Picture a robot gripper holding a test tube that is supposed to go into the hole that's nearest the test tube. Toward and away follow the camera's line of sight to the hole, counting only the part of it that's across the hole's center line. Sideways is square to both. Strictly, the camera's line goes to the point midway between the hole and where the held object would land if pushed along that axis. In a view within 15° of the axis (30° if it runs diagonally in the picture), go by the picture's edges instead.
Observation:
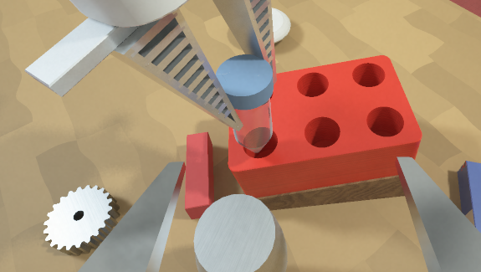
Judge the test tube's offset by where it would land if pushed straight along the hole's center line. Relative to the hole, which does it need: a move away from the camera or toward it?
away
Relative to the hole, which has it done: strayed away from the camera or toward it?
toward
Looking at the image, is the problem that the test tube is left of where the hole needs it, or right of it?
It's left of it.
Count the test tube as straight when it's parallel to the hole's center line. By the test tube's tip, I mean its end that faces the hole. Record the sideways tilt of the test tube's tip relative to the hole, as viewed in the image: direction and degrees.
Left, 7.3°
